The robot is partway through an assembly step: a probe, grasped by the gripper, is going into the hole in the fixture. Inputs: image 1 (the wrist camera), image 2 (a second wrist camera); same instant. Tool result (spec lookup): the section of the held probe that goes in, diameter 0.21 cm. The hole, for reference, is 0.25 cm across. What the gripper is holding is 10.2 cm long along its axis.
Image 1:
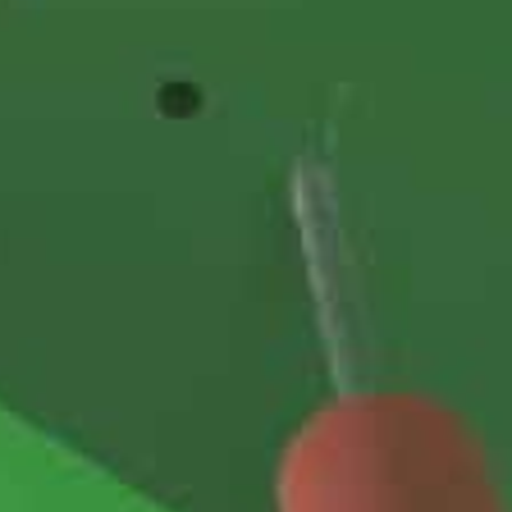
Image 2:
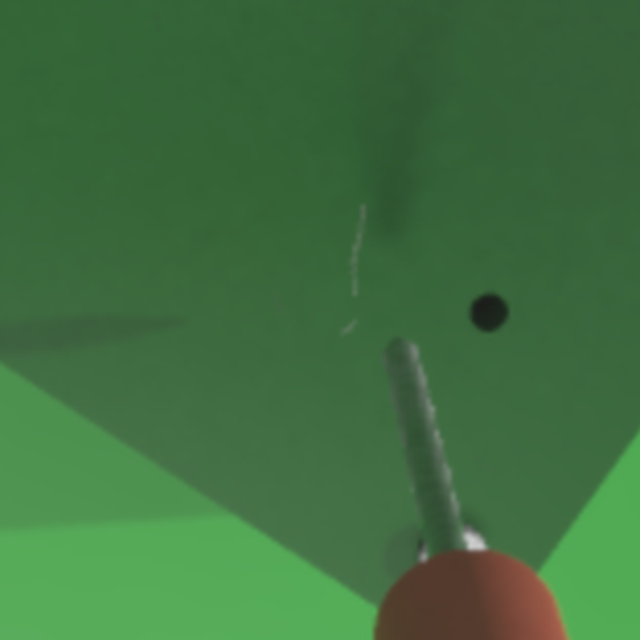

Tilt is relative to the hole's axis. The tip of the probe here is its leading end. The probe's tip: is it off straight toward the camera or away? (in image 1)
Away, by 7°.
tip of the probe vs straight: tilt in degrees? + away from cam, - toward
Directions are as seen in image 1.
+7°
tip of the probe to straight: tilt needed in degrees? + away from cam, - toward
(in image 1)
-7°
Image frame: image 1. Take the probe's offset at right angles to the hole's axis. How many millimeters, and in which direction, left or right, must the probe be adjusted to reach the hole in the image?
6.9 mm, left
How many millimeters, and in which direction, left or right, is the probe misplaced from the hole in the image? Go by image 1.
6.9 mm, right
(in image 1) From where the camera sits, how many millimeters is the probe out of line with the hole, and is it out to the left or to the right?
6.9 mm, to the right
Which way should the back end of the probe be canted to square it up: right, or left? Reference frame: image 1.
It should be canted left.
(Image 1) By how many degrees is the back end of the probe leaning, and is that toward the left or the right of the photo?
4°, toward the right.
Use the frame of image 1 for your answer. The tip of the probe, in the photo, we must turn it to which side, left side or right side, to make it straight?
right
